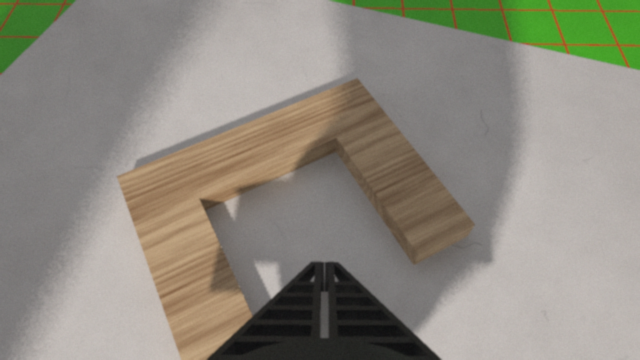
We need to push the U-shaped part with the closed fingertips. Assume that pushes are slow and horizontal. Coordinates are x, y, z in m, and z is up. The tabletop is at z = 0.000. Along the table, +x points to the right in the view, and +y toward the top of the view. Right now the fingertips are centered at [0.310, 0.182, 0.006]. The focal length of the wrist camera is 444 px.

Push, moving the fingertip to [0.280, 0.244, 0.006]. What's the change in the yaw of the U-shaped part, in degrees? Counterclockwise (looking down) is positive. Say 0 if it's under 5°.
0
